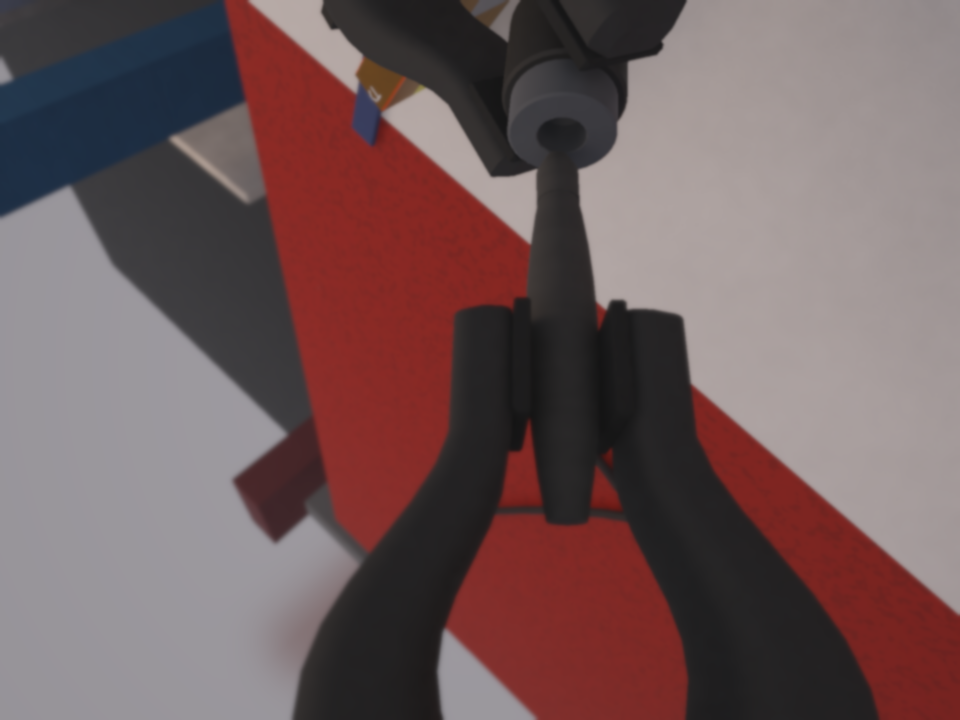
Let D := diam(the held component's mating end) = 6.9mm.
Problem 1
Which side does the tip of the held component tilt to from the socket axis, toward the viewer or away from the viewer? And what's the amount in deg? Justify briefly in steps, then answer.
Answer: Tip at [556, 158]
50 mm back along its center line: [565, 455]
If it were straight, that would be at [536, 455]
The difference has a component of 1.2 px toward the viewer
At about 2.09 px/mm, that's 1.2 / 2.09 = 0.6 mm
Its rear end leans asin(0.6 / 50) = 1° that way, so its tip points away from the viewer
Final answer: 1° away

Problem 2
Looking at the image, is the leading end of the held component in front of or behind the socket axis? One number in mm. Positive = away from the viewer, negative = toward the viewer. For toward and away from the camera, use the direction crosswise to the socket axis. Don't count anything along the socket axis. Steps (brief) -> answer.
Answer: Tip at [556, 158], socket at [561, 136]
Gap along the axis ≈ 1.0 mm
Pushed straight in, it lands at [557, 154]
Its miss has a component of 17.7 px away from the viewer
Scale that way ≈ 4.4 px/mm
Offset = 17.7 / 4.4 = 4.0 mm
Final answer: 4.0

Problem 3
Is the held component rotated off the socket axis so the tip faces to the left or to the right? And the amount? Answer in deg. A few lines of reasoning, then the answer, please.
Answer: Tip at [556, 158]
50 mm back along its center line: [565, 455]
If it were straight, that would be at [536, 455]
The difference has a component of 28.1 px to the right
At about 7.61 px/mm, that's 28.1 / 7.61 = 3.7 mm
Its rear end leans asin(3.7 / 50) = 4° that way, so its tip points to the left
Final answer: 4° left

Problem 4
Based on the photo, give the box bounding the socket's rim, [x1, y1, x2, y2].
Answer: [537, 118, 586, 153]

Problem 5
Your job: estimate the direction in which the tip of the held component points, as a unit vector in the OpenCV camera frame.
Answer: [0.03, -0.91, 0.42]
